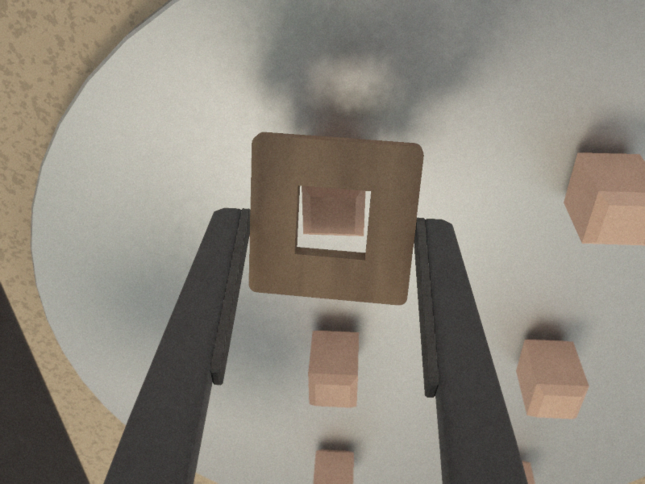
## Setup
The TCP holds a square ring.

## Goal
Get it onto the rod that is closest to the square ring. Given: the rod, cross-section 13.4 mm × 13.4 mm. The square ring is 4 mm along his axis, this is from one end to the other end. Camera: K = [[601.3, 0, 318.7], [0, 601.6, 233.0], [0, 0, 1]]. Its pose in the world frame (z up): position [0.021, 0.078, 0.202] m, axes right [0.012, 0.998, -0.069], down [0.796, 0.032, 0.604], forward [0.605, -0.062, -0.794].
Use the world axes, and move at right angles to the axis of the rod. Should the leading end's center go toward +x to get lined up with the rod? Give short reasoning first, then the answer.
Move to the right ≈ -0.1 mm, along [0.07, 1.00, 0.00]
Move away from the viewer ≈ 4.4 mm, along [1.00, -0.07, 0.00]
x: -0.1 × 0.07 + 4.4 × 1.0 = 4.4 mm
Final answer: yes
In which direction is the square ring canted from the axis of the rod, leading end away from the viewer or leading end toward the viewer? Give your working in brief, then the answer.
If it were straight, the square ring would be seen about 36° from end-on
It's seen about 18° from end-on
Its back end leans 36 - 18 = 18° toward the viewer, so its leading end points away from the viewer
Final answer: away
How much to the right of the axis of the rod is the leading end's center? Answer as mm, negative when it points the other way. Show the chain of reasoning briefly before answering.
Leading end at (333, 217), rod at (333, 215)
Gap along the axis ≈ 6.5 mm
Pushed straight on, it lands at (335, 198)
Its miss has a component of 0.5 px to the right
Scale that way ≈ 4.78 px/mm
Offset = 0.5 / 4.78 = 0.1 mm
Final answer: 0.1
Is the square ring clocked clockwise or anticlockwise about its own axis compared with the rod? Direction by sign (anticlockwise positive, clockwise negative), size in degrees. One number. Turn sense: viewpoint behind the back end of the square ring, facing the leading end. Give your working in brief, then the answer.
Across its leading end, its midline runs from (254, 210) to (414, 223)
Matched to the rod, that would run from (254, 213) to (414, 220)
So it's rolled about 2° clockwise
Final answer: -2
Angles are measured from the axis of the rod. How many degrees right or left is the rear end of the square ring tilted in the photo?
3° left.
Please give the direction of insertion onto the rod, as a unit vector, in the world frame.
[0.00, 0.00, -1.00]
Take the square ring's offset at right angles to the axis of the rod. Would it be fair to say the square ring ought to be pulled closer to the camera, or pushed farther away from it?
pushed
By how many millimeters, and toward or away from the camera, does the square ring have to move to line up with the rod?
4.4 mm away from the camera.
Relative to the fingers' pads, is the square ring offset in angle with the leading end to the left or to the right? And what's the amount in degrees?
right, 3 deg
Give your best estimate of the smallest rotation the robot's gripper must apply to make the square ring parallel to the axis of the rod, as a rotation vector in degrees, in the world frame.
[-1, 18, 0]
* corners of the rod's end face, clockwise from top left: (310, 196), (355, 198), (354, 234), (311, 232)
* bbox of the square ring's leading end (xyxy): [252, 131, 423, 297]
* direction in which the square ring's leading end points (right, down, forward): [0.09, -0.32, 0.94]
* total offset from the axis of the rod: 4.4 mm
